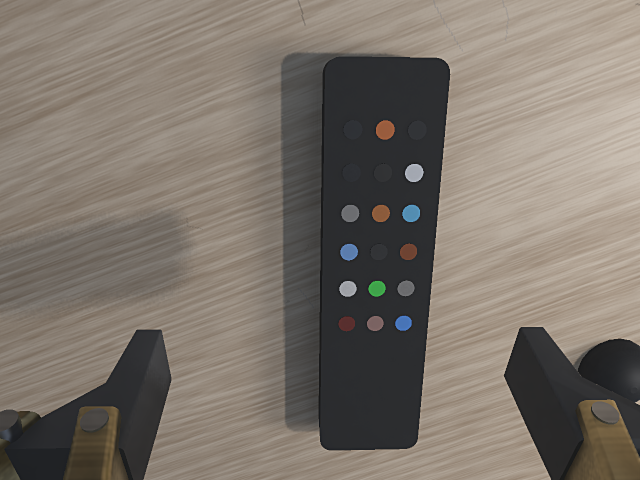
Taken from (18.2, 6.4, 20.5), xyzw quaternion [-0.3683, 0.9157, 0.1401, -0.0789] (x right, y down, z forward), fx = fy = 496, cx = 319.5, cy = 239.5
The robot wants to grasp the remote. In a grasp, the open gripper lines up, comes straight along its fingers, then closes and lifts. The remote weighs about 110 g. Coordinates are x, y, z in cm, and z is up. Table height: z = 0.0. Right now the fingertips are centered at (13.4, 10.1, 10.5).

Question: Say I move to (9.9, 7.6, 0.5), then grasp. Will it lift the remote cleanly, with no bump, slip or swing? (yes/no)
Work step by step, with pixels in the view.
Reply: Open fingertips: (329, 239) and (512, 239)
Their height above the table: 0.5 cm
Way in: a finger hits the remote at (329, 276).
Answer: no

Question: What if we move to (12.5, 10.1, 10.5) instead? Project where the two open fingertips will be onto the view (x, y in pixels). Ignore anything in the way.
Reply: (197, 378) and (534, 375)

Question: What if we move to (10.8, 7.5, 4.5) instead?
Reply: (318, 257) and (543, 256)

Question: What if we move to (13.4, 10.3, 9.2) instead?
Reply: (176, 331) and (485, 329)

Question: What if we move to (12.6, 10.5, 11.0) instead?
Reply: (177, 399) and (527, 394)

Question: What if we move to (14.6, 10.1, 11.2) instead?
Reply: (110, 337) and (487, 334)

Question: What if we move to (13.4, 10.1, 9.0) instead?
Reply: (181, 324) and (487, 322)
